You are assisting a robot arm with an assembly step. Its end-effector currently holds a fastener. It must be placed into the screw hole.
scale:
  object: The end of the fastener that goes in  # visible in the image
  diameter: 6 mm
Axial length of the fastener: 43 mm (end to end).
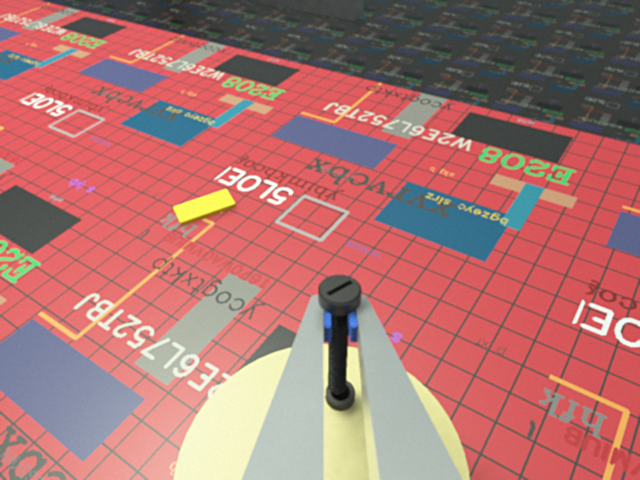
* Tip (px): [336, 386]
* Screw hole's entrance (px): [340, 391]
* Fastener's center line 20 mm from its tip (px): [338, 344]
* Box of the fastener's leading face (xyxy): [327, 378, 346, 394]
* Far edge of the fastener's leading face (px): [337, 378]
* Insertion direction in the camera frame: [0.00, 0.67, 0.74]
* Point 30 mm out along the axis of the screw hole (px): [342, 339]
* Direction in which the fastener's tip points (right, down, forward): [0.00, 0.76, 0.64]
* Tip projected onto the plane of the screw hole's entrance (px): [336, 389]

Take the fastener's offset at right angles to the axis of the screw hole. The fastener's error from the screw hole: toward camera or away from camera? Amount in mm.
Away from camera, 0.8 mm.

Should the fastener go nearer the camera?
Yes

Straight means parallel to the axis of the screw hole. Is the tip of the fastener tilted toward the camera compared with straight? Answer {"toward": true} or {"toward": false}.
{"toward": true}
